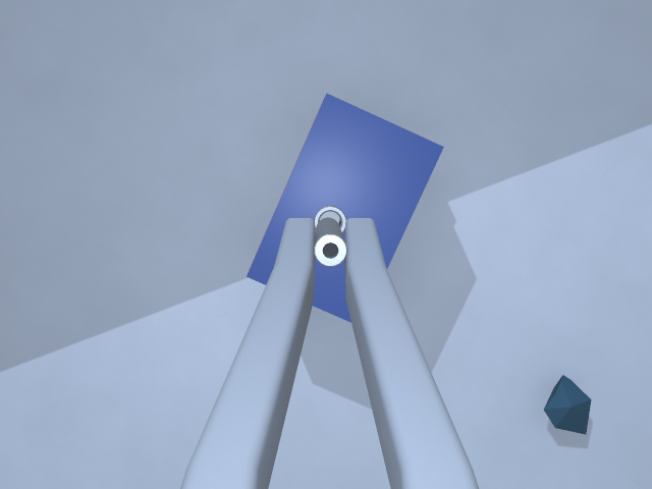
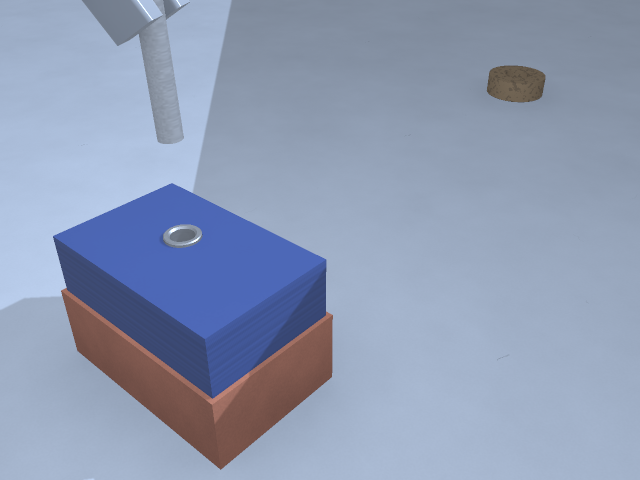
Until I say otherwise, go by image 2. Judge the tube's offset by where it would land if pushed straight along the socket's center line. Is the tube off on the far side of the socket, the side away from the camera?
Yes

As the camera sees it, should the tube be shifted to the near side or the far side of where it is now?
the near side
